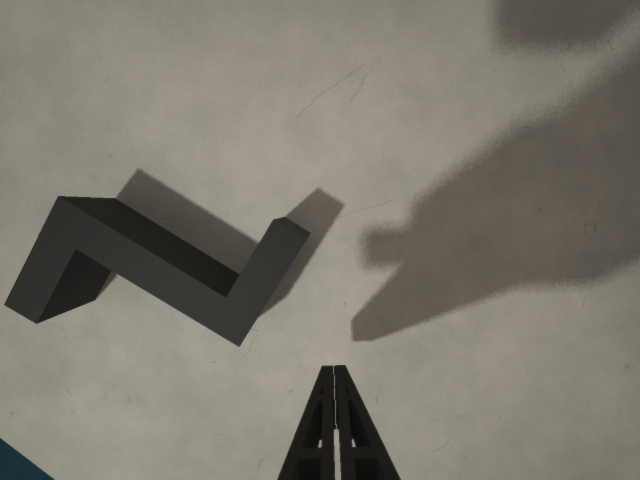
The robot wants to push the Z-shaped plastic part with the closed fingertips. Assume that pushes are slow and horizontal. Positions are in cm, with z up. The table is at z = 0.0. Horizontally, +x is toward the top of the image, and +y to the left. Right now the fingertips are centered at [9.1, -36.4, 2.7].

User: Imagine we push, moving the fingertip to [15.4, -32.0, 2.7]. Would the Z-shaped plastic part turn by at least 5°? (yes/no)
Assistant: yes

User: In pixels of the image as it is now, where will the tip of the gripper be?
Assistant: [229, 235]
